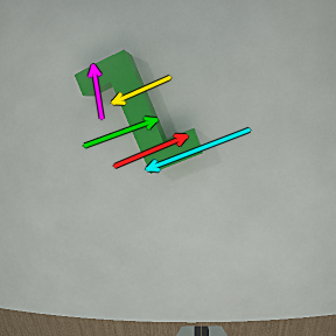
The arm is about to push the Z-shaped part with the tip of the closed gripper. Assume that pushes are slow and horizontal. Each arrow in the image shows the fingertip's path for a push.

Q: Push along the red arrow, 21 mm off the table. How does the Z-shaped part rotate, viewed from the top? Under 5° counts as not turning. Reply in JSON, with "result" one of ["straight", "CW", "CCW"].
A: {"result": "CCW"}
